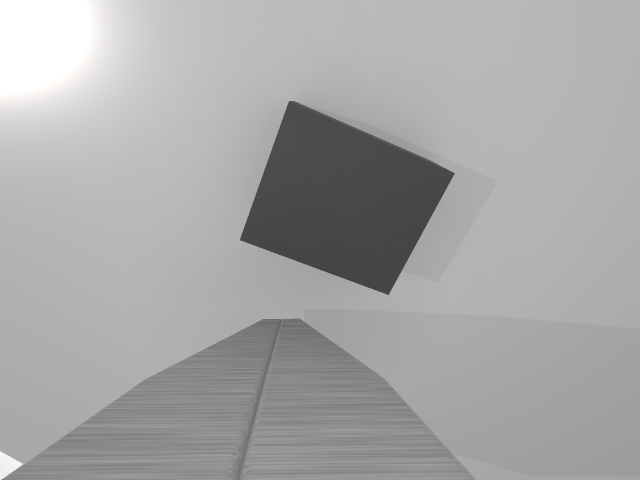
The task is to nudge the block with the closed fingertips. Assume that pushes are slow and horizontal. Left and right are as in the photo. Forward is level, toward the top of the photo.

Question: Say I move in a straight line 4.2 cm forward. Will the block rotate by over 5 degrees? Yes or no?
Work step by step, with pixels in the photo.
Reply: The push goes from (282, 330) to (274, 172).
In the photo, it goes mostly up.
The center of mass is at (341, 197).
The push's line passes left of the center of mass.
Pushing up, left of the center of mass, turns it clockwise.
Answer: Yes
